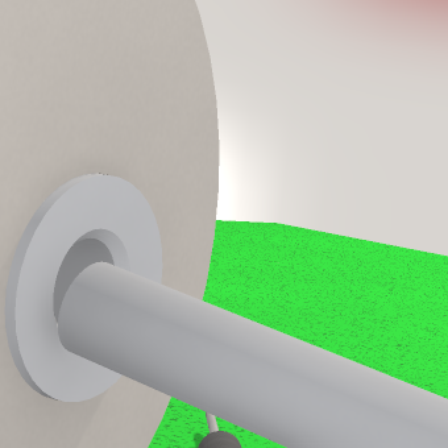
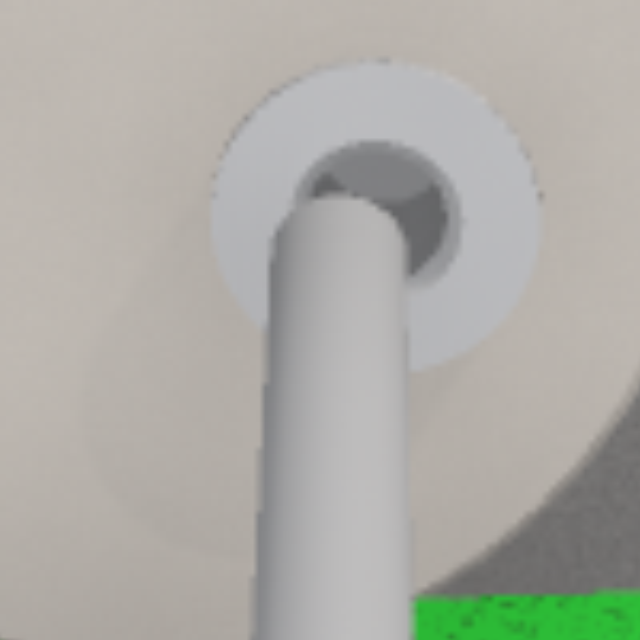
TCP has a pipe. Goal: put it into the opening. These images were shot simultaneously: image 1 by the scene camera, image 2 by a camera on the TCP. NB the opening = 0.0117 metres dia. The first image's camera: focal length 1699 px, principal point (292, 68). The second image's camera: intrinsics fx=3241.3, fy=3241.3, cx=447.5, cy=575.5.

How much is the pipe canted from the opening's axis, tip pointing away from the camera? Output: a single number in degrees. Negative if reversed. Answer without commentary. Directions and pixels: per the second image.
-8
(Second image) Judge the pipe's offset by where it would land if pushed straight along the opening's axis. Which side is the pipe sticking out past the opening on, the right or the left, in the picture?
left
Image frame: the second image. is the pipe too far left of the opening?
yes
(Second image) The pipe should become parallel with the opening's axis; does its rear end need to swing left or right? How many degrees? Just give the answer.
3° left
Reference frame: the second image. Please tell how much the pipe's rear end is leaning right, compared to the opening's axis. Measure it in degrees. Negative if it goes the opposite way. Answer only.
3
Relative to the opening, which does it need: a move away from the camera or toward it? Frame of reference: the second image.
toward
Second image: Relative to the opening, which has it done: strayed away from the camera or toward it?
away
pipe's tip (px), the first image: (89, 307)
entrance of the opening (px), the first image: (92, 288)
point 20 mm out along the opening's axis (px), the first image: (230, 318)
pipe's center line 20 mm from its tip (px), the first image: (227, 365)
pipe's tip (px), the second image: (338, 255)
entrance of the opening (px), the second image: (375, 223)
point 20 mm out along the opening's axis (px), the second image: (365, 316)
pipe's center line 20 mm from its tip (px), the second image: (336, 385)
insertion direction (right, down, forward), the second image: [0.02, -0.45, 0.89]
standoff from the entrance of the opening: 2.3 mm
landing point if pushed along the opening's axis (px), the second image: (340, 244)
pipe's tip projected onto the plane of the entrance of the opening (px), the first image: (74, 304)
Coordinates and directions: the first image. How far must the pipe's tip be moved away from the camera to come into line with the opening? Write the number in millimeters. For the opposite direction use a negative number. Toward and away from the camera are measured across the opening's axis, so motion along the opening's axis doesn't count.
2.7
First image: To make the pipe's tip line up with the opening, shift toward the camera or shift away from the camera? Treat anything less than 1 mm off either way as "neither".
away
